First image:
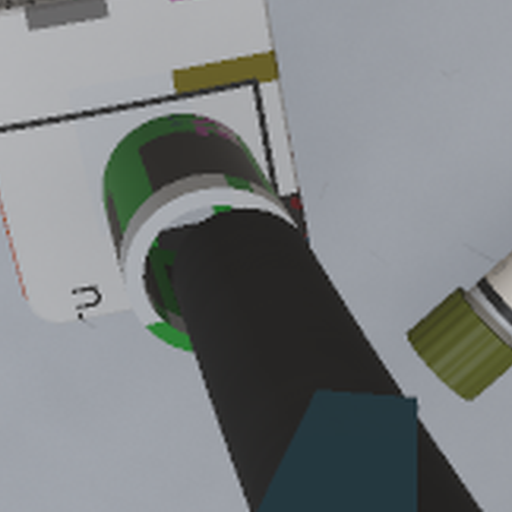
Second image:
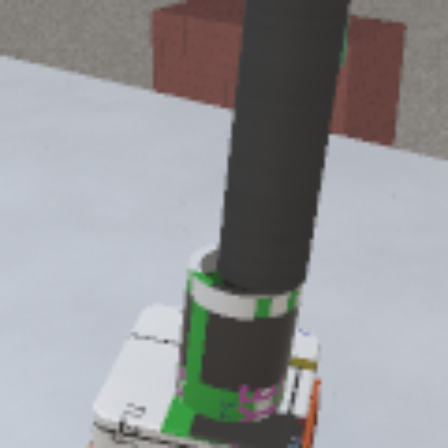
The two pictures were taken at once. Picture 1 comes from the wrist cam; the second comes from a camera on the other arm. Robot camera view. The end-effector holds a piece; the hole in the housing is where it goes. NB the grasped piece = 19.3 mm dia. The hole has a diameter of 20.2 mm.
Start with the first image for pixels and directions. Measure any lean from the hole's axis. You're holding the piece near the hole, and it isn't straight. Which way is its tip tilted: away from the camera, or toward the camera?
away
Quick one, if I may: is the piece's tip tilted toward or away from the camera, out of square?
Away
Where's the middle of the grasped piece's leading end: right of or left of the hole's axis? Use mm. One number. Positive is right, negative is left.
3.2
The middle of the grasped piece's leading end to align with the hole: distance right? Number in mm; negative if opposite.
-3.2
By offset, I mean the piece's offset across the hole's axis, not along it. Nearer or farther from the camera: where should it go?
nearer
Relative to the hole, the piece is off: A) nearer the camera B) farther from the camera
B
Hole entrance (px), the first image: (217, 273)
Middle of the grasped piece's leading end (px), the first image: (243, 273)
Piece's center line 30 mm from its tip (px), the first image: (292, 377)
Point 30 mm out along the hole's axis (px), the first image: (267, 383)
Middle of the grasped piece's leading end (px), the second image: (261, 270)
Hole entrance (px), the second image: (246, 268)
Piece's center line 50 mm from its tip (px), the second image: (293, 33)
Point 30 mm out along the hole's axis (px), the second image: (264, 135)
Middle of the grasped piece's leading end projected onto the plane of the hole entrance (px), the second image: (261, 272)
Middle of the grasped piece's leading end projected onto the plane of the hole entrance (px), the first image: (242, 272)
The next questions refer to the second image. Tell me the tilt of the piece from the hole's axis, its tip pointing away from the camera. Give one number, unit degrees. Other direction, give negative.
-2
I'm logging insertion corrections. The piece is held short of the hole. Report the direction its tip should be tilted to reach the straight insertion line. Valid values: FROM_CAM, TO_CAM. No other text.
FROM_CAM
